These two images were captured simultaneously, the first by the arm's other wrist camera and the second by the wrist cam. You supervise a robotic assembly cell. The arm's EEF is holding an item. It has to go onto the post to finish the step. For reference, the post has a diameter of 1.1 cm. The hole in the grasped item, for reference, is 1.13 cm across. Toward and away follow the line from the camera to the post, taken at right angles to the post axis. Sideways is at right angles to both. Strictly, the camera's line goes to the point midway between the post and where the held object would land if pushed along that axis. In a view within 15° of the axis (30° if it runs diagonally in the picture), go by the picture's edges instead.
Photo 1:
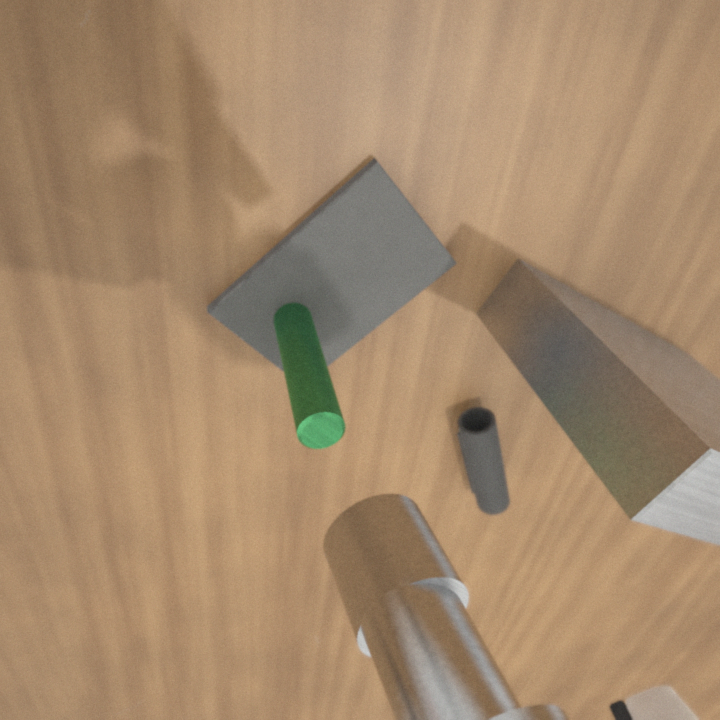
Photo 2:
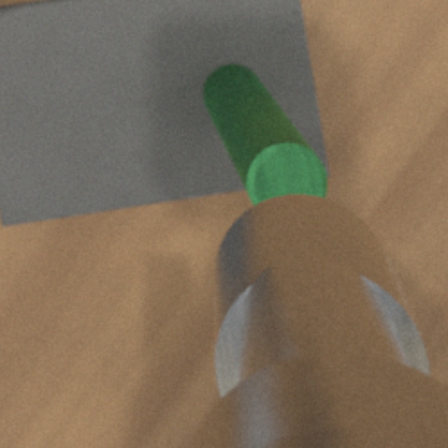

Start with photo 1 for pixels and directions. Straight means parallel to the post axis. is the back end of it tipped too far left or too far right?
right
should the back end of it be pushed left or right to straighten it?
left
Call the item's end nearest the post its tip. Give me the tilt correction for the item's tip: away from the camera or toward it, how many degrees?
Toward the camera, 2.8°
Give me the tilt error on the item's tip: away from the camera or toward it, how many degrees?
Away from the camera, 2.8°
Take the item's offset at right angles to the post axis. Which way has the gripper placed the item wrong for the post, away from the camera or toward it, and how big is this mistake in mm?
Toward the camera, 1.7 mm.
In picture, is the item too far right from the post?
Yes
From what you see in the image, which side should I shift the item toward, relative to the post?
The left
